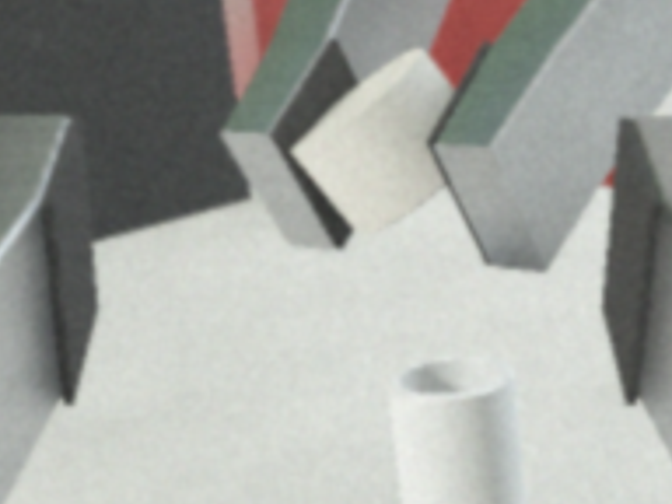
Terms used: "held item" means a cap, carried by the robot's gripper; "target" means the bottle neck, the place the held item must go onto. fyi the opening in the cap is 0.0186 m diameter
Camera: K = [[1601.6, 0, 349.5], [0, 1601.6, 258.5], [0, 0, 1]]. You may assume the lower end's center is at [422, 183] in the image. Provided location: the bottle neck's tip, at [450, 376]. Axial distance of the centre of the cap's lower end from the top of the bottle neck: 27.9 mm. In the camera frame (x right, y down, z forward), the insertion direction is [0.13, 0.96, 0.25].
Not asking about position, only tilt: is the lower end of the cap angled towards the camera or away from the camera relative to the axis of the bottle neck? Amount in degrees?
Away, 1.6°
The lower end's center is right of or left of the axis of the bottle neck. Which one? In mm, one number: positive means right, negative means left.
-1
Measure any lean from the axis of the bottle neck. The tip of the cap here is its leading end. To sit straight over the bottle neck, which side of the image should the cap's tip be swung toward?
Left
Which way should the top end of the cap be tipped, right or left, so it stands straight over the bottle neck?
It should be tipped right.
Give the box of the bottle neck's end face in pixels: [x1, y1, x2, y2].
[387, 355, 513, 398]
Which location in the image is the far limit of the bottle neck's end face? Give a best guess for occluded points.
[447, 356]
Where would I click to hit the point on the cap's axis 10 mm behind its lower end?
[377, 126]
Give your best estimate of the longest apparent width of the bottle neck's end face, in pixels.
127 px
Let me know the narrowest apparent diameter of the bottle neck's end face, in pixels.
41 px
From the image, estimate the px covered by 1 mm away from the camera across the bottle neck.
2.3
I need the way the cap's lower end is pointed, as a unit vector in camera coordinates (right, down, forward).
[0.62, 0.76, 0.21]
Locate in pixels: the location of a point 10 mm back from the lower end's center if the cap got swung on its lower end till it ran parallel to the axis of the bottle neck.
[414, 111]
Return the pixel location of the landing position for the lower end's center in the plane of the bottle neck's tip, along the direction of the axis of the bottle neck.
[445, 375]
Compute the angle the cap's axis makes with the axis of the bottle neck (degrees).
31.2°
